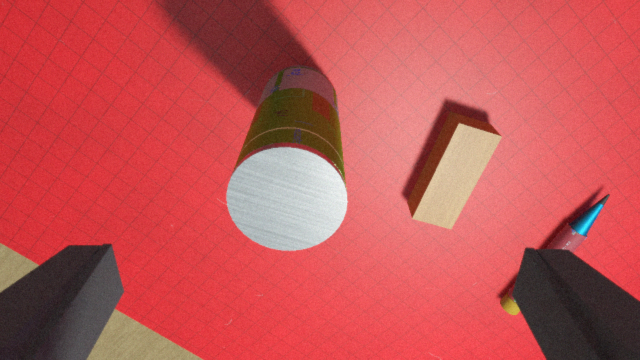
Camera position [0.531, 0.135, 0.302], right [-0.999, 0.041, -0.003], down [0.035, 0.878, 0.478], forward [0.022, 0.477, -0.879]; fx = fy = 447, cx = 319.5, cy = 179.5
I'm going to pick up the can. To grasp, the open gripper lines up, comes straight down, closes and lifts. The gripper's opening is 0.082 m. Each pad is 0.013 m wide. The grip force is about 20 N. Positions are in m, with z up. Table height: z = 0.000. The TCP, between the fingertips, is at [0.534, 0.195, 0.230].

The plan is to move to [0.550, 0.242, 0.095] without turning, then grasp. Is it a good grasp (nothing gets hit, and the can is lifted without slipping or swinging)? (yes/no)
yes
